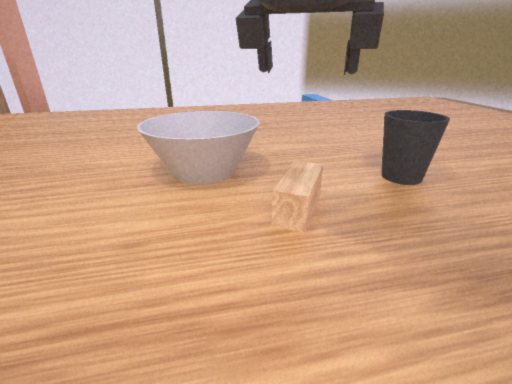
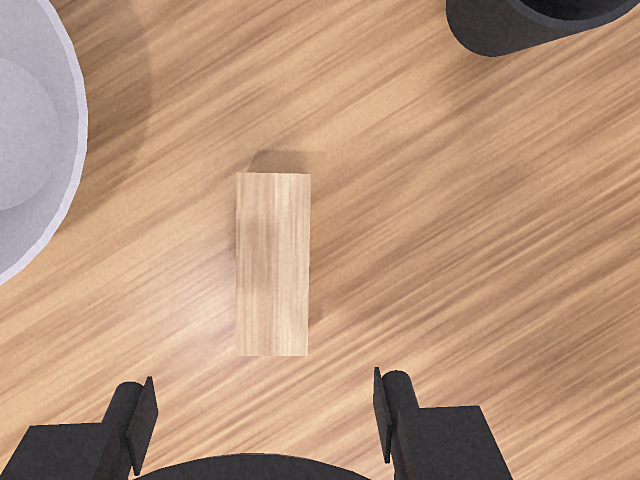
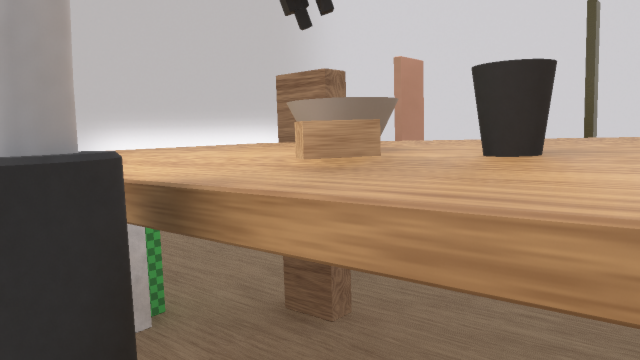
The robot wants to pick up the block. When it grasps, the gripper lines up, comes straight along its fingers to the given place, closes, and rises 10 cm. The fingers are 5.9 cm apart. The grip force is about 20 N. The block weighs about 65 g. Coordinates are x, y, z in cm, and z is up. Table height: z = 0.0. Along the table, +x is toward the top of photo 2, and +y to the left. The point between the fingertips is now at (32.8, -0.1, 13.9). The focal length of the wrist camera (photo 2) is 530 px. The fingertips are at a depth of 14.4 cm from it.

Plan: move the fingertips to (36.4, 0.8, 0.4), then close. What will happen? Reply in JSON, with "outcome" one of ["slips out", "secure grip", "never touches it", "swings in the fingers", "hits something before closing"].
{"outcome": "secure grip"}

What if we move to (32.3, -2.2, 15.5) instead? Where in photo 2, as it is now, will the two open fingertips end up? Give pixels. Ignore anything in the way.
(230, 438) and (470, 427)

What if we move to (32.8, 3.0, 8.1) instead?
(114, 337) and (272, 331)

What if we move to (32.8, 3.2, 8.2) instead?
(108, 338) and (266, 332)

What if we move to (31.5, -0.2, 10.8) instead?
(184, 398) and (362, 390)
